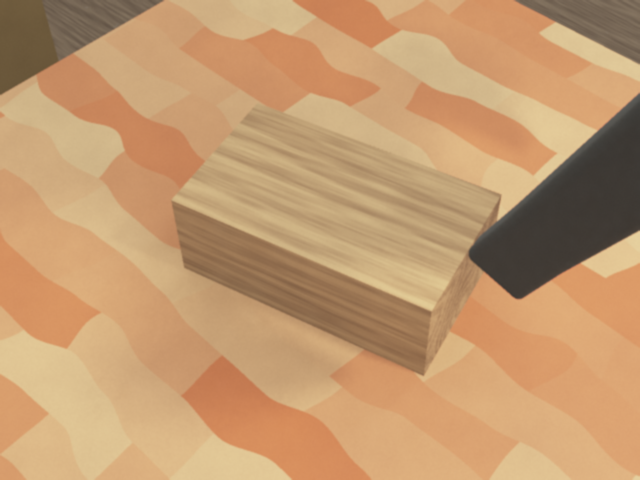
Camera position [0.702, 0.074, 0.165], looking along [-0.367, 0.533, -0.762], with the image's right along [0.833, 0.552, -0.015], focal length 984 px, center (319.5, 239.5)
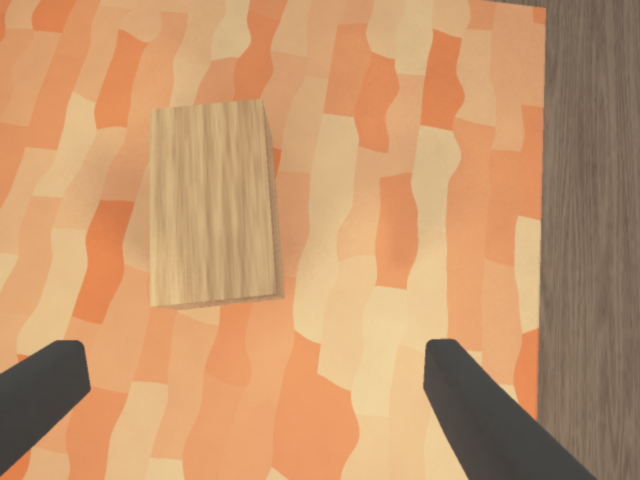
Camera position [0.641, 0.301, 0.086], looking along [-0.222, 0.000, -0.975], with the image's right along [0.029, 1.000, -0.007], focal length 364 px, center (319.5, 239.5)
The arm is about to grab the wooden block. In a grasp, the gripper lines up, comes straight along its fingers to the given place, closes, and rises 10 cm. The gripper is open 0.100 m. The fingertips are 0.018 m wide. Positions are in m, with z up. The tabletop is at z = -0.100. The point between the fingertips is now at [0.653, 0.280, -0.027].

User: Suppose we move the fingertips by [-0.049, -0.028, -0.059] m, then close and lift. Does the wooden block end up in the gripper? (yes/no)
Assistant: yes

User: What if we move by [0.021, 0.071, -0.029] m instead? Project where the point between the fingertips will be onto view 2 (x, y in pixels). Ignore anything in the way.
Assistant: [464, 414]

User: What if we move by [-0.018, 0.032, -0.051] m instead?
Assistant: [349, 309]

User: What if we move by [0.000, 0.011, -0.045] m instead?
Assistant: [300, 353]

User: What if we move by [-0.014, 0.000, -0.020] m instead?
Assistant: [266, 320]

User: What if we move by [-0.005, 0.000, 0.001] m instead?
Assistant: [255, 348]

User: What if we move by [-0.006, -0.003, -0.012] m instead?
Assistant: [254, 345]

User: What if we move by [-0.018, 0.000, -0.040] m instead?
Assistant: [273, 310]
